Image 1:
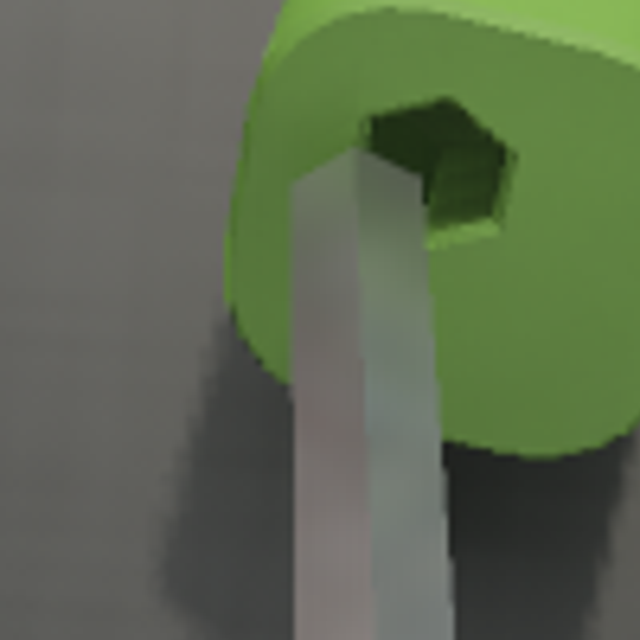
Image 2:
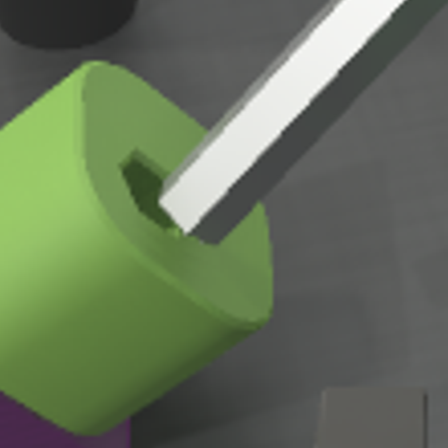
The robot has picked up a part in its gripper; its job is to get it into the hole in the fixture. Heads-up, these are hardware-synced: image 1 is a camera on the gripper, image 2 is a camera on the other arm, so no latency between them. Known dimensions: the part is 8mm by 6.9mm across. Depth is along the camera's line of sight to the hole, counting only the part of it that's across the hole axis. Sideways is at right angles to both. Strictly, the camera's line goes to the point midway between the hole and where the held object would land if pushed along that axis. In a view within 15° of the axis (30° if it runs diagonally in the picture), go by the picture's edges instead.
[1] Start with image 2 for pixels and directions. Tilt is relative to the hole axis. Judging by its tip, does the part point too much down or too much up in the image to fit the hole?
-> down
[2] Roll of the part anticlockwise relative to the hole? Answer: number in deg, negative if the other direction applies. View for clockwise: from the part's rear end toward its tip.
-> 13
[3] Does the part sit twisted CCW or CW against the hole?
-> It sits twisted 13° CCW.
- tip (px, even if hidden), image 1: [357, 211]
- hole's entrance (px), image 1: [431, 174]
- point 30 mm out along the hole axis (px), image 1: [337, 508]
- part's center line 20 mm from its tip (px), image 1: [365, 405]
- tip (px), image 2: [187, 218]
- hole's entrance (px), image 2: [156, 192]
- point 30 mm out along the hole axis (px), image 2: [398, 15]
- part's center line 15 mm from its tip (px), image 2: [290, 106]
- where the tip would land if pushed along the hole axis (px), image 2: [172, 228]
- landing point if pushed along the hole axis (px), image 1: [363, 192]
